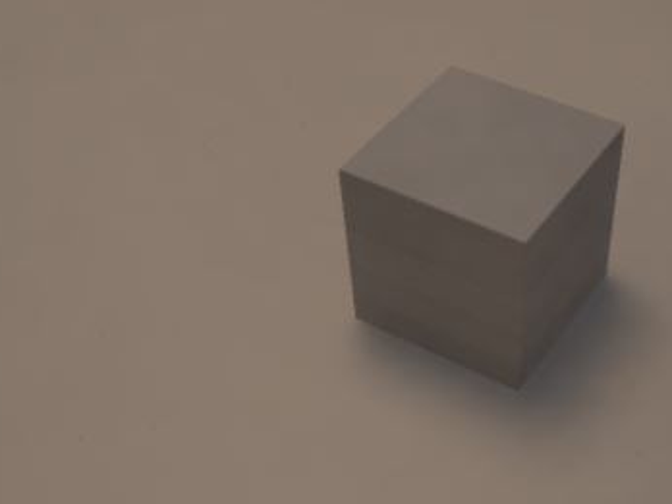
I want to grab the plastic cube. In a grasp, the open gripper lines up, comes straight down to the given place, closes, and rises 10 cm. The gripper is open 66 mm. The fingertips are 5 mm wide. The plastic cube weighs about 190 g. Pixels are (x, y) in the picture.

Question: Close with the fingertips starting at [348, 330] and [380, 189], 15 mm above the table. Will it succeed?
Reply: No.
